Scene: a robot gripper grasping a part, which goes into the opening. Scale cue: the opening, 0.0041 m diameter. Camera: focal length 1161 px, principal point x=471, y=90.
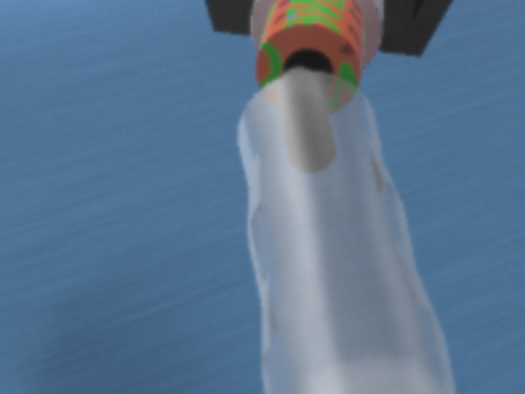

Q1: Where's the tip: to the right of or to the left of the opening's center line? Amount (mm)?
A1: 0.6 mm left
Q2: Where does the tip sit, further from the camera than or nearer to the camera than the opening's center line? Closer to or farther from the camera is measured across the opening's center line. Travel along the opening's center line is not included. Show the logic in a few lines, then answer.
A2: Tip at x=298, y=86, opening at x=308, y=71
Gap along the axis ≈ 0.5 mm
Pushed straight in, it lands at x=298, y=83
Its miss has a component of 14.1 px further from the camera
Scale that way ≈ 10.78 px/mm
Offset = 14.1 / 10.78 = 1.3 mm
Answer: Further
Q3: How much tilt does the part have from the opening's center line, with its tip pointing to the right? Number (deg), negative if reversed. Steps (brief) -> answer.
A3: Tip at x=298, y=86
30 mm back along its center line: x=346, y=316
If it were straight, that would be at x=251, y=314
The difference has a component of 92.9 px to the right
At about 16.79 px/mm, that's 92.9 / 16.79 = 5.5 mm
Its rear end leans asin(5.5 / 30) = 11° that way, so its tip points to the left
Answer: -11
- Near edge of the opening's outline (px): x=312, y=49
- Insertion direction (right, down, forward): [-0.04, -0.46, 0.89]
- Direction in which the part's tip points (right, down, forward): [-0.22, -0.47, 0.86]
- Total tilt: 11°
